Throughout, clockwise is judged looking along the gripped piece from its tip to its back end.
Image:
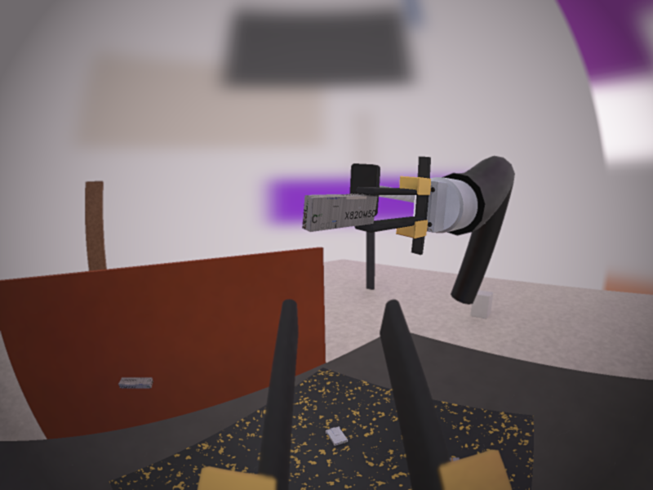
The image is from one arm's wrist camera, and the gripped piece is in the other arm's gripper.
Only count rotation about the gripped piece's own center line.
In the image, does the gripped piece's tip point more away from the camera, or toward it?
Toward
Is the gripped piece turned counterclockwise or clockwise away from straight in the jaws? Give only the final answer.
Clockwise
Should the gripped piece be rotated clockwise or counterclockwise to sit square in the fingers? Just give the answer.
Counterclockwise
